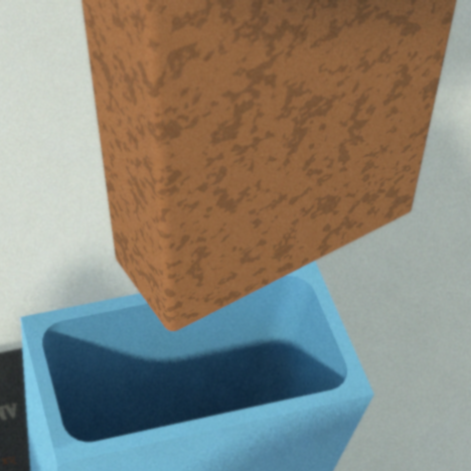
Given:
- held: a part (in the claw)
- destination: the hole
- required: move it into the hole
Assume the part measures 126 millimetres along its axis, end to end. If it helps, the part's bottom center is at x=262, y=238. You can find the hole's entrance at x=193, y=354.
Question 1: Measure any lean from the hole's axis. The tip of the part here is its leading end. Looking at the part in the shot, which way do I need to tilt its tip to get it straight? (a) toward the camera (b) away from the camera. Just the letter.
b
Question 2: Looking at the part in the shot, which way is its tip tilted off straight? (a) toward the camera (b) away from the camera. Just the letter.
a
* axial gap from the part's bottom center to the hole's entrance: 18.0 mm
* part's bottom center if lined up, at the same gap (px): x=210, y=273
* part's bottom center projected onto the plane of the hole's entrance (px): x=240, y=322
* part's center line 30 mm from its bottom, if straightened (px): x=316, y=39
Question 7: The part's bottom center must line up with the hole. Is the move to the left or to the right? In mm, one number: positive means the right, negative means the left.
-4.7
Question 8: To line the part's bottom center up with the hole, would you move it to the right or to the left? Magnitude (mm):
left, 4.7 mm
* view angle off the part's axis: 39 deg
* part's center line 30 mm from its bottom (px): x=272, y=26
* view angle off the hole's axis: 30 deg
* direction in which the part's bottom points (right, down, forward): [0.11, 0.60, 0.79]
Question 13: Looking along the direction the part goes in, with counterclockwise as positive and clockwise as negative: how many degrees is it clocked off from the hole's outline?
14°
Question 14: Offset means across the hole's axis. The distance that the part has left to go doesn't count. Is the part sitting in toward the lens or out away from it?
out
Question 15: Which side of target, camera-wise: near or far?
Far.
